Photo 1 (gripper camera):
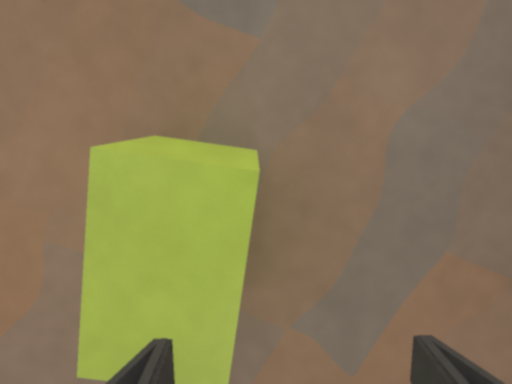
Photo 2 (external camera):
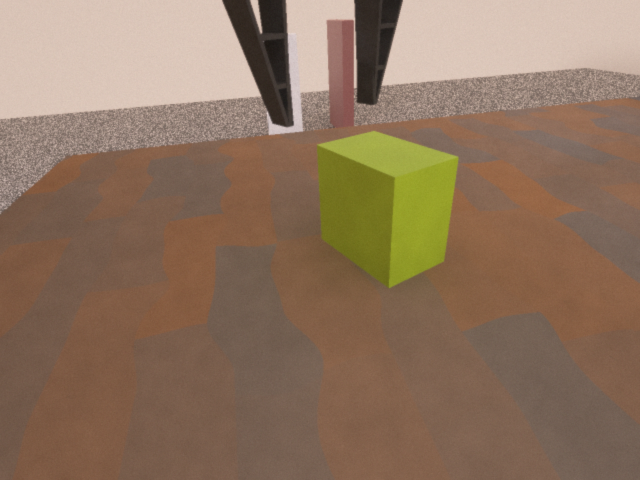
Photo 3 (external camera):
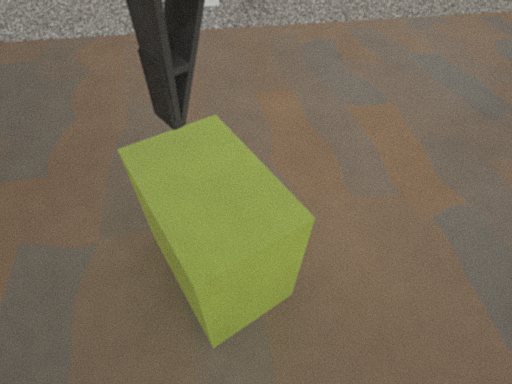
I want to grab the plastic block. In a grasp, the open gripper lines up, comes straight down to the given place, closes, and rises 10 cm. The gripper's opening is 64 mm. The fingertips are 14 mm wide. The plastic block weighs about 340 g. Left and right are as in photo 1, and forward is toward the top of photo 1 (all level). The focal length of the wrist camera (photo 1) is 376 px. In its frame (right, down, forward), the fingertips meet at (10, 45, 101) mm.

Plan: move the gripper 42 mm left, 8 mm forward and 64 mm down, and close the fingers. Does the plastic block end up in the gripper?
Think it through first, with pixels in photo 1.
Open fingertips: (106, 249) and (255, 248)
Their height above the table: 49 mm
Way in: clear.
The fingers overlap it by 33 mm from their tips.
Width at the pads: 57 mm
Once gripped, the pads press on it about 10° from head-on.
Weight: about 340 g
Center of mass: (184, 241), 1 mm horizontally from the middle of where it's gripped
The pads can hold that.
Answer: Yes
